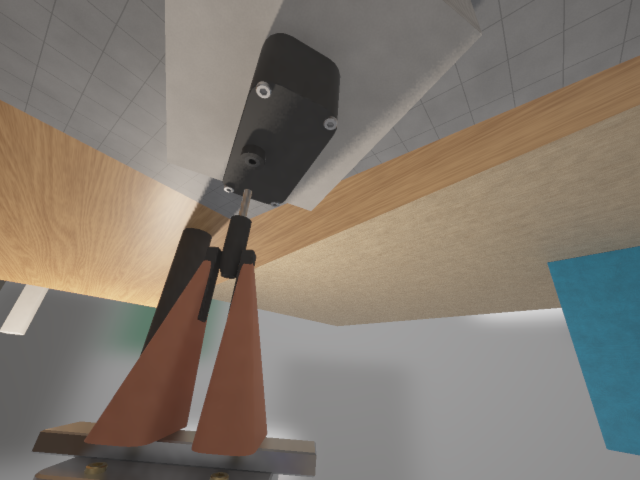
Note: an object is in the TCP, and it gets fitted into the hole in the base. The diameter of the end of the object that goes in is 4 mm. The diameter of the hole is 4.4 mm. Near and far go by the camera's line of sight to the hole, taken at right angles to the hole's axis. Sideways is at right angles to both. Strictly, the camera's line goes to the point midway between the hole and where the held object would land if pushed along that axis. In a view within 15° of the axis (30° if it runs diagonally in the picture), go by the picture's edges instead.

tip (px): (248, 190)
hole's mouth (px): (252, 161)
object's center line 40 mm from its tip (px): (231, 262)
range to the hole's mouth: 15.8 cm
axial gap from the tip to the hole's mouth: 2.04 cm
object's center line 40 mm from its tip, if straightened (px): (231, 262)
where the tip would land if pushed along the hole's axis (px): (255, 160)

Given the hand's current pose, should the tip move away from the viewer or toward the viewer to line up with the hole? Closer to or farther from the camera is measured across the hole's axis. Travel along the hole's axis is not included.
away

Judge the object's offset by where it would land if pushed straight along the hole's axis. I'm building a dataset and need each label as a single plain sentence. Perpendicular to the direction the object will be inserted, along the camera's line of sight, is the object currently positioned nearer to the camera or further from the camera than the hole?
It is positioned nearer to the camera.

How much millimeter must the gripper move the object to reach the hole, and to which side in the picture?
1.5 mm to the left
